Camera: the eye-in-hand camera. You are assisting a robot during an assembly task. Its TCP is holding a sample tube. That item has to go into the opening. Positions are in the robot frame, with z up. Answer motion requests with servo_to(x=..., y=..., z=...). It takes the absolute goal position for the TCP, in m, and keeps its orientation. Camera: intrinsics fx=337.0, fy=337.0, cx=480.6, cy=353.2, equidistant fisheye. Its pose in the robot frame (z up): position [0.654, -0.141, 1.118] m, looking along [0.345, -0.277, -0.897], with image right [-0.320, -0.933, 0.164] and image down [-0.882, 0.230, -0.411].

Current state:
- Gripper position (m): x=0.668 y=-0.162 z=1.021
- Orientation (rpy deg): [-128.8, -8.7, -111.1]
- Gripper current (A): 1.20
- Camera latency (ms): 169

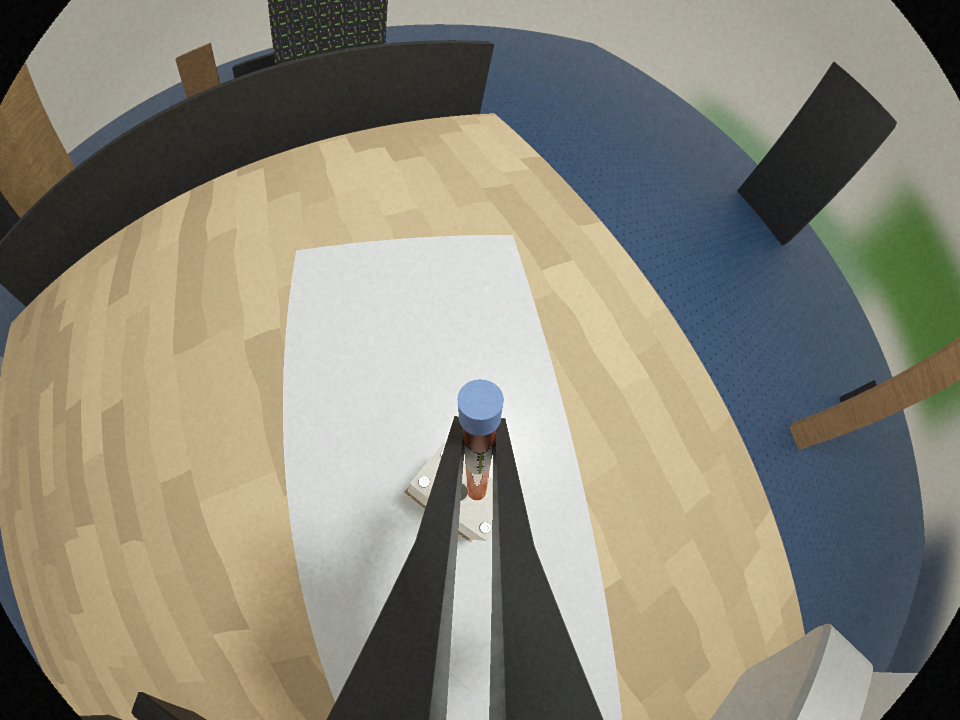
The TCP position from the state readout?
x=0.668 y=-0.162 z=1.021
